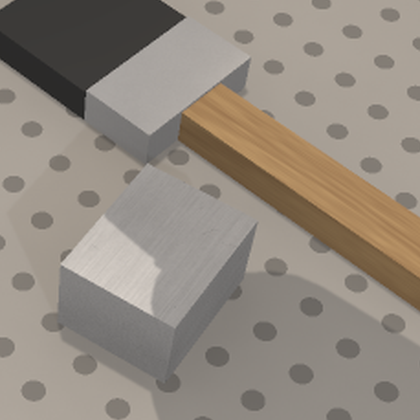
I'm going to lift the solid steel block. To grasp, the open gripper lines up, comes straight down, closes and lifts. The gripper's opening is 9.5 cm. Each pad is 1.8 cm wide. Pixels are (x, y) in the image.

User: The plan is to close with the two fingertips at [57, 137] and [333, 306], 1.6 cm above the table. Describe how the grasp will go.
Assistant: It's held firmly, and lifts cleanly.
